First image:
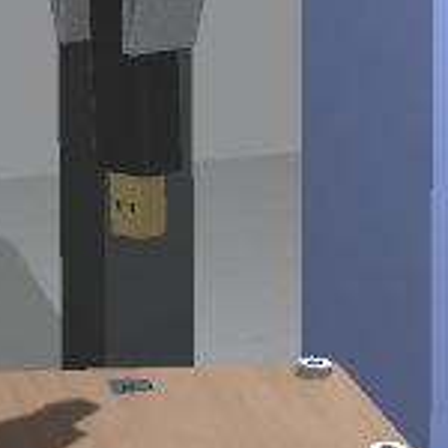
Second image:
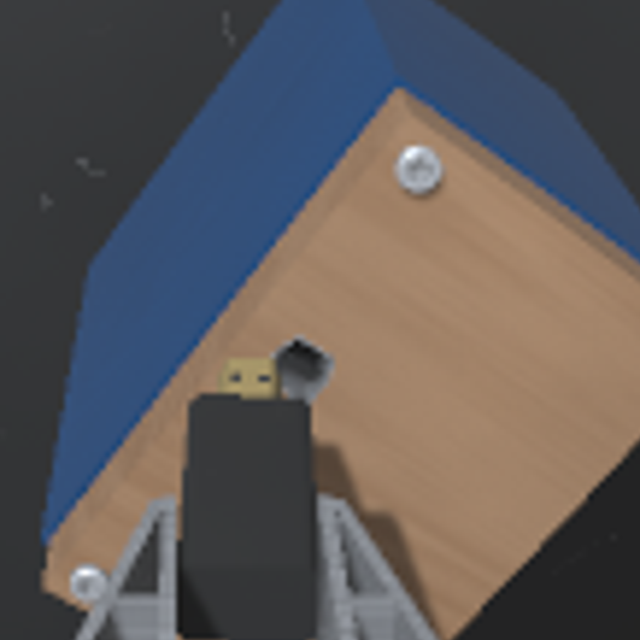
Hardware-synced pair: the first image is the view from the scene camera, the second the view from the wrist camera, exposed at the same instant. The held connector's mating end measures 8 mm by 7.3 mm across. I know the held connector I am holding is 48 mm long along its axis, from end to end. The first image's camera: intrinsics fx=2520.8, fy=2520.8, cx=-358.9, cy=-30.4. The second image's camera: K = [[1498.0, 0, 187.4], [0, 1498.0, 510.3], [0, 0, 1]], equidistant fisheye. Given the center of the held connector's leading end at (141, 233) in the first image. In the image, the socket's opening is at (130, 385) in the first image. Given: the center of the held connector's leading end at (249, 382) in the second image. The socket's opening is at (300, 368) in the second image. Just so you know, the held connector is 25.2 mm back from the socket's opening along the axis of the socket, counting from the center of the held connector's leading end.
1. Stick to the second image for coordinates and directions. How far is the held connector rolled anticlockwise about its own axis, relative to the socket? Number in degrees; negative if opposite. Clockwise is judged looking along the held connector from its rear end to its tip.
34
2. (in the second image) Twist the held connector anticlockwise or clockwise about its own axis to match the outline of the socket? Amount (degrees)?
Clockwise, 34 deg
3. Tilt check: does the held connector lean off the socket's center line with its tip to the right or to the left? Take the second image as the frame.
Right
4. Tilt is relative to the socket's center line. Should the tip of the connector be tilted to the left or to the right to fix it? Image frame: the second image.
The tip should be tilted to the left.
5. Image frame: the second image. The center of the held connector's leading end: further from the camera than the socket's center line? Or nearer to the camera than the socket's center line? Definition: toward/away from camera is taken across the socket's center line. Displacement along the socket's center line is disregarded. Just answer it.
Nearer
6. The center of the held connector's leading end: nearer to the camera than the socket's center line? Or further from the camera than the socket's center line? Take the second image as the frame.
Nearer
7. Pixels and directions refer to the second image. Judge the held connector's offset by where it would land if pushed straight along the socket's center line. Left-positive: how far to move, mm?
-7.0 mm
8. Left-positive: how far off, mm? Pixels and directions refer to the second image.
7.0 mm
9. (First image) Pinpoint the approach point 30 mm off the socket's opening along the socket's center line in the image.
(129, 224)
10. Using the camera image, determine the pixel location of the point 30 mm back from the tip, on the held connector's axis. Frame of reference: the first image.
(135, 74)
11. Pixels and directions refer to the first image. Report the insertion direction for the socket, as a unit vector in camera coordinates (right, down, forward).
[0.03, 0.99, 0.13]
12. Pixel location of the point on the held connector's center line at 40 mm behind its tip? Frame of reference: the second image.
(247, 562)
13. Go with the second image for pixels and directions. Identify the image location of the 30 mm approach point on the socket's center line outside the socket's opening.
(312, 475)
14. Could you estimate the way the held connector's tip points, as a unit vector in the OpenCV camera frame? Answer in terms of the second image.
[0.04, -0.55, 0.84]
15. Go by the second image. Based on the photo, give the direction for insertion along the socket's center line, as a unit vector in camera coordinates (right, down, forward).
[0.01, -0.54, 0.84]
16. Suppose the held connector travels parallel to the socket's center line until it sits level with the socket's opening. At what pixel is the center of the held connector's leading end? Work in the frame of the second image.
(245, 300)
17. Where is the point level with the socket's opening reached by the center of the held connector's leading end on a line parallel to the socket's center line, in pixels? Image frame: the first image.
(142, 364)
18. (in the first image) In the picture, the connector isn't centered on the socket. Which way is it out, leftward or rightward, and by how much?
Rightward, 2.2 mm
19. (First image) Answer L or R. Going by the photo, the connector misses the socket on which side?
R
